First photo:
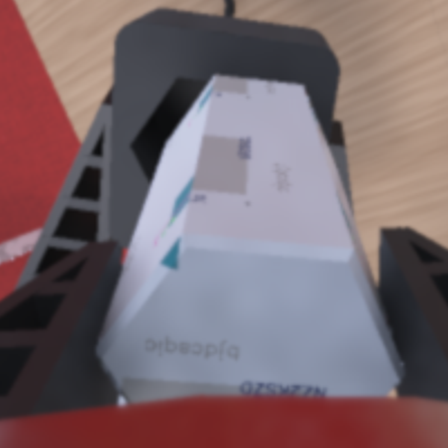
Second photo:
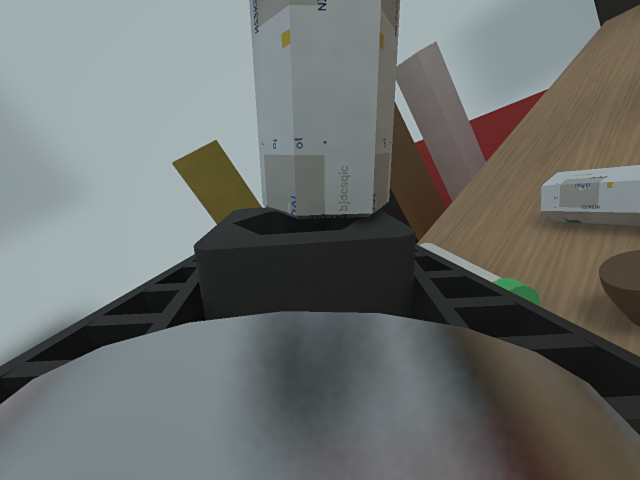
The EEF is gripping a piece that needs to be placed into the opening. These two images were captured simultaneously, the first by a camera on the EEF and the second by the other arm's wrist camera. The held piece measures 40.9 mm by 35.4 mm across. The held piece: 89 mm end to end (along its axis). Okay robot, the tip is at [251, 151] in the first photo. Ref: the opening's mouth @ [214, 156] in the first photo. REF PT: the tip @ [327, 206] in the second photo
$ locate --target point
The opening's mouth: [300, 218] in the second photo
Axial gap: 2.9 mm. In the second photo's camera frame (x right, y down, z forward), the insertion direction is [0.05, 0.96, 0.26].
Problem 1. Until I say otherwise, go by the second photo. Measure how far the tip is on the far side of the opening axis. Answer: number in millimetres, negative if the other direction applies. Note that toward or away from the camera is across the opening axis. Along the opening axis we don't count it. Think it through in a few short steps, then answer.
The second photo: tip at [327, 206], opening at [300, 218]
The first photo: tip at [251, 151], opening at [214, 156]
Let g be the gap along the axis, d the offset away from the second photo's camera, and s the offset to the right in the second photo
s ≈ 8.7 mm
In the second photo it looks 3.5 mm out along the axis: 0.98 g + 0.19 d - 0.01 s = 3.5
In the first photo it looks -3.5 mm out along the axis: 0.29 g - 0.95 d - 0.1 s = -3.5
Solving: g = 2.9 mm, d = 3.7 mm
Answer: 3.7

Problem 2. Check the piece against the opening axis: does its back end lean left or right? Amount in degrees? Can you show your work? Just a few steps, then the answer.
Tip at [327, 206]
50 mm back along its center line: [326, 26]
If it were straight, that would be at [319, 29]
The difference has a component of 6.3 px right
At about 3.6 px/mm, that's 6.3 / 3.6 = 1.8 mm
Its back end leans asin(1.8 / 50) = 2° that way, so its tip points left
Answer: 2° right

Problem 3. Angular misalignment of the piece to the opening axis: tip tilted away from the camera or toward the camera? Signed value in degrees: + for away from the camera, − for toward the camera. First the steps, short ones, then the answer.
If it were straight, the piece would be seen about 81° from end-on
It's seen about 79° from end-on
Its back end leans 81 - 79 = 2° toward the camera, so its tip points away from the camera
Answer: 2

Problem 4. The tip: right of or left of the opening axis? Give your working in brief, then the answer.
Tip at [327, 206], opening at [300, 218]
Gap along the axis ≈ 2.9 mm
Pushed straight in, it lands at [327, 215]
Its miss has a component of 27.3 px right
Scale that way ≈ 3.13 px/mm
Offset = 27.3 / 3.13 = 8.7 mm
Answer: right
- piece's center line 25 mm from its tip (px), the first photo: [251, 188]
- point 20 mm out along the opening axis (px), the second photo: [296, 152]
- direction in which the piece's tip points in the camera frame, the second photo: [0.01, 0.96, 0.29]
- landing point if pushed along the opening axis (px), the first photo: [251, 148]

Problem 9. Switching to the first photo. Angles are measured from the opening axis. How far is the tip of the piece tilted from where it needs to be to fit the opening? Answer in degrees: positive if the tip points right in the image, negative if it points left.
-2°

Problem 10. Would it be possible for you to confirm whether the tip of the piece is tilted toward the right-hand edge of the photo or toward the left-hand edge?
It is tilted toward the left-hand edge.

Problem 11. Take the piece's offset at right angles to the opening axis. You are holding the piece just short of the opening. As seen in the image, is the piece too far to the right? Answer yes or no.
Yes
